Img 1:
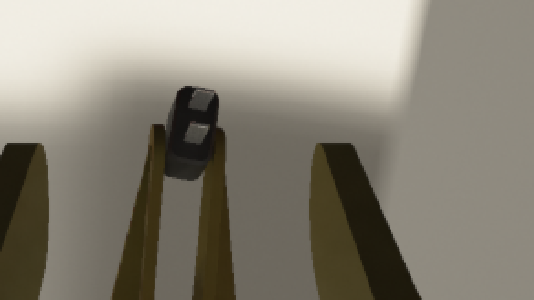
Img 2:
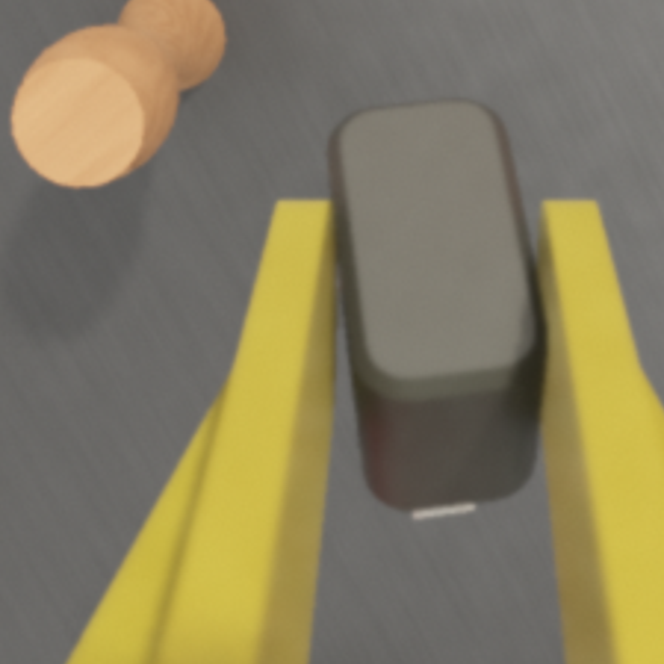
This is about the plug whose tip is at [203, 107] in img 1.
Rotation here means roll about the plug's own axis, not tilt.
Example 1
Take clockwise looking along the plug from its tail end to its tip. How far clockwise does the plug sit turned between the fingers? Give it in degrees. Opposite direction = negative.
-8.2
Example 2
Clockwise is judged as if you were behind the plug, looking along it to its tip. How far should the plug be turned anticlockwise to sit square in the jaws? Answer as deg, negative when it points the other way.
-8.2
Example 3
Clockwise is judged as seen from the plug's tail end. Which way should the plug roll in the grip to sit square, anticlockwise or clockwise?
clockwise
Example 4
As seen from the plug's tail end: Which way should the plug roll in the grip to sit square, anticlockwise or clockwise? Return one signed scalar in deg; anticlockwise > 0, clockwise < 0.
-8.2
